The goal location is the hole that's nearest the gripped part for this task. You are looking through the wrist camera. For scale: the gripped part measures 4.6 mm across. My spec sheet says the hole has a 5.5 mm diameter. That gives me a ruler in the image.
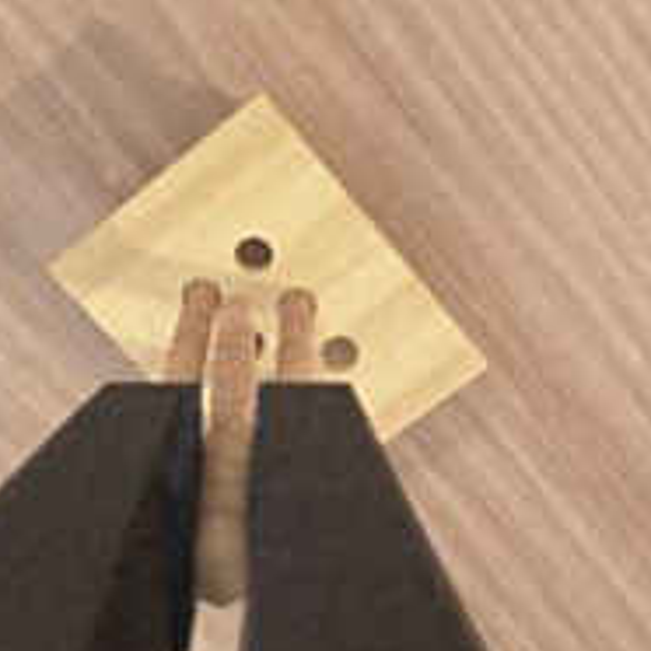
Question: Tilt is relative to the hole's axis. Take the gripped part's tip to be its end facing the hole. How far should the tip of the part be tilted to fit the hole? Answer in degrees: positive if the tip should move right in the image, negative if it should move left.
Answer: +2.0°

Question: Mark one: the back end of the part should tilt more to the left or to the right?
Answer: left

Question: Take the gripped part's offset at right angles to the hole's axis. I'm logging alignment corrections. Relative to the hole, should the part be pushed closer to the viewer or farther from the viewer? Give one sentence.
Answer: It should be pushed closer to the viewer.

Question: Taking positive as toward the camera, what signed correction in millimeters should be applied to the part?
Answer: +2.2 mm

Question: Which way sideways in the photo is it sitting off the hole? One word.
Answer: left
